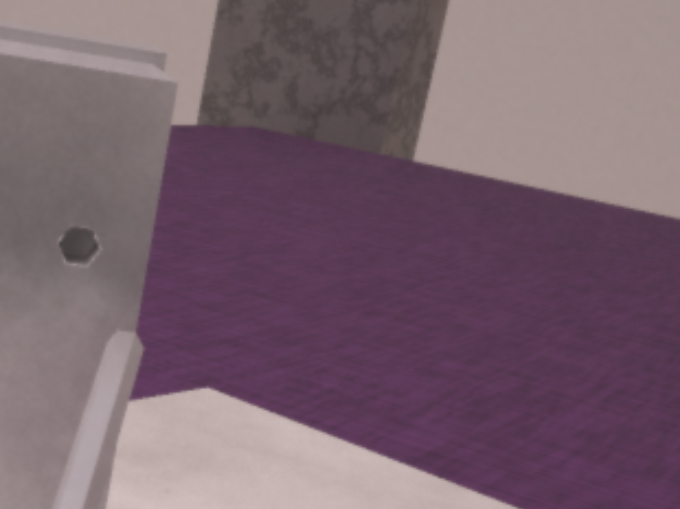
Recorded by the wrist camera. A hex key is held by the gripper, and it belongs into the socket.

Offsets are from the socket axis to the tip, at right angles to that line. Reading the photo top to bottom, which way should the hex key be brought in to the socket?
Toward the top
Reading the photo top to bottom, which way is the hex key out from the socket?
Toward the bottom
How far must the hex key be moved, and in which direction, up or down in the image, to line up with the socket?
9.7 mm up
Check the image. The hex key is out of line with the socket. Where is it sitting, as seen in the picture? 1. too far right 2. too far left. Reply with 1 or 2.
1
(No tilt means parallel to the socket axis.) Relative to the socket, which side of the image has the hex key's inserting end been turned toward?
Right
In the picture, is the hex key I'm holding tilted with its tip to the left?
No
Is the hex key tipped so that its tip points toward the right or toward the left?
Its tip points toward the right.
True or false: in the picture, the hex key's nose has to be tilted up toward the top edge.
False
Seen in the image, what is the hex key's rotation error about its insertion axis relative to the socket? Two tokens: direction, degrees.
anticlockwise 6
